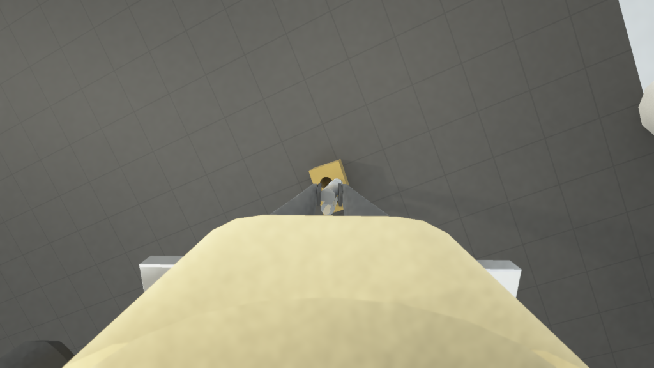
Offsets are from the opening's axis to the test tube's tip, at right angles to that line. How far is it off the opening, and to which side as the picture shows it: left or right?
9.5 mm to the right

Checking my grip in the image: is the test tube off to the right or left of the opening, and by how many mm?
Right, 9.5 mm

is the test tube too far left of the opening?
no
